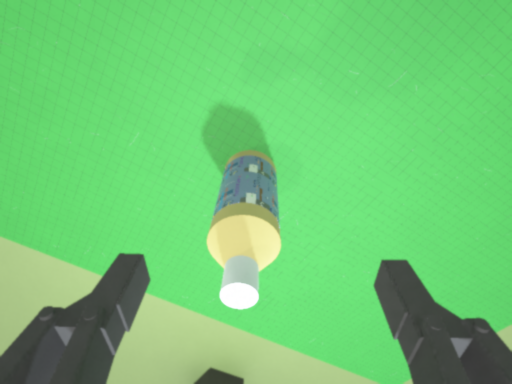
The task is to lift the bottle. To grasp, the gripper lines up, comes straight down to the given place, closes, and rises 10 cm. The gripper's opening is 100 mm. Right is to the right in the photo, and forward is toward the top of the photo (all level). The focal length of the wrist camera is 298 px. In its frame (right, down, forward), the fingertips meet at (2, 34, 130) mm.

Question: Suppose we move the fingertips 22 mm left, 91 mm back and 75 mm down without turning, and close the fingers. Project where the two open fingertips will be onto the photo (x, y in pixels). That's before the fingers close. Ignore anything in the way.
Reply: (173, 276) and (295, 279)

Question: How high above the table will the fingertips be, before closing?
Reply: 164 mm

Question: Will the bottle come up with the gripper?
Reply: Yes
